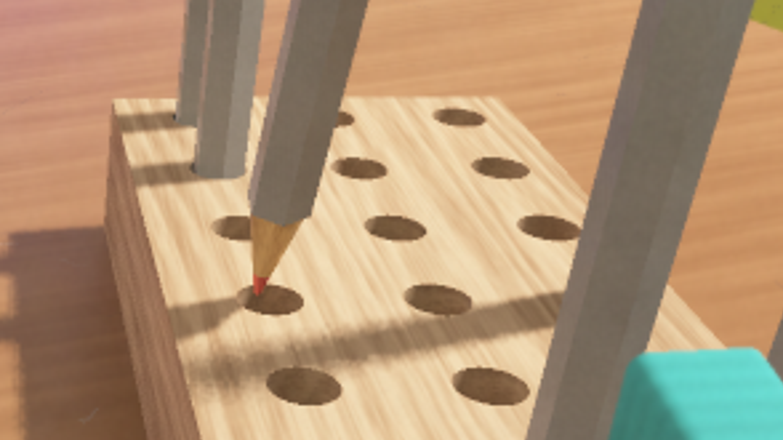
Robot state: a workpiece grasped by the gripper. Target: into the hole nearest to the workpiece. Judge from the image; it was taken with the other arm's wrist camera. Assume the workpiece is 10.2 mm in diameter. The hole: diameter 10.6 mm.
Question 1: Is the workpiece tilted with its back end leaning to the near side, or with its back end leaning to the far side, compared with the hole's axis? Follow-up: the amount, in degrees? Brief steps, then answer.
If it were straight, the workpiece would be seen about 63° from end-on
It's seen about 50° from end-on
Its back end leans 63 - 50 = 13° to the near side, so its leading end points to the far side
So: 13° to the near side

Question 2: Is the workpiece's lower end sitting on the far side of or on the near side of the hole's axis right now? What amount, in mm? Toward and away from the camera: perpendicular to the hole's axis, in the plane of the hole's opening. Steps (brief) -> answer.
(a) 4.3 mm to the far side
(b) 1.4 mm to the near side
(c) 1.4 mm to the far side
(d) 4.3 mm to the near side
Leading end at (257, 292), hole at (269, 299)
Gap along the axis ≈ 0.3 mm
Pushed straight in, it lands at (257, 294)
Its miss has a component of 4.1 px to the far side
Scale that way ≈ 2.9 px/mm
Offset = 4.1 / 2.9 = 1.4 mm
So: c

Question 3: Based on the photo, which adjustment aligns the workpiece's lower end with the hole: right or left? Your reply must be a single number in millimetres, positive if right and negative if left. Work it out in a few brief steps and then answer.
Leading end at (257, 292), hole at (269, 299)
Gap along the axis ≈ 0.3 mm
Pushed straight in, it lands at (257, 294)
Its miss has a component of 13.3 px left
Scale that way ≈ 6.5 px/mm
Offset = 13.3 / 6.5 = 2.0 mm
So: 2.0

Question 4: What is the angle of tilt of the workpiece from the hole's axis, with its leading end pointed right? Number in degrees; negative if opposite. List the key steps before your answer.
Leading end at (257, 292)
30 mm back along its center line: (296, 132)
If it were straight, that would be at (281, 109)
The difference has a component of 17.9 px right
At about 7.1 px/mm, that's 17.9 / 7.1 = 2.5 mm
Its back end leans asin(2.5 / 30) = 5° that way, so its leading end points left
So: -5

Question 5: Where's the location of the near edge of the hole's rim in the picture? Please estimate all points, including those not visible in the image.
(267, 315)

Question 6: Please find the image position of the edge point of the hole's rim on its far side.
(271, 284)

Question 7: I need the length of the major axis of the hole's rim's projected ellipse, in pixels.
68

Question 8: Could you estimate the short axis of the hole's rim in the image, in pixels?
31

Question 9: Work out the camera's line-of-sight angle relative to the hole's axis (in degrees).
63

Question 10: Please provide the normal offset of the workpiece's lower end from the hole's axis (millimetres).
2.5
